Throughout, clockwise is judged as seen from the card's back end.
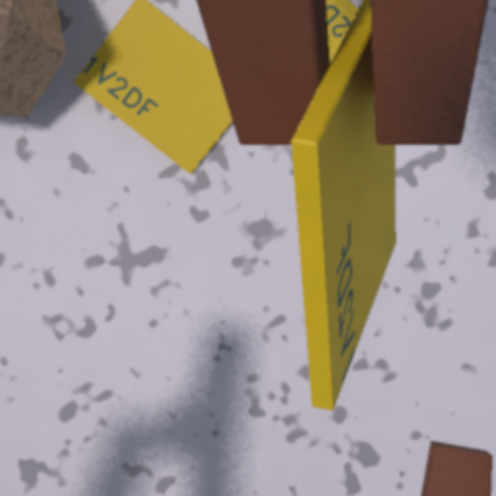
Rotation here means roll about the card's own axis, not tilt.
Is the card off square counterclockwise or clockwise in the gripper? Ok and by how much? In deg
Clockwise, 13°
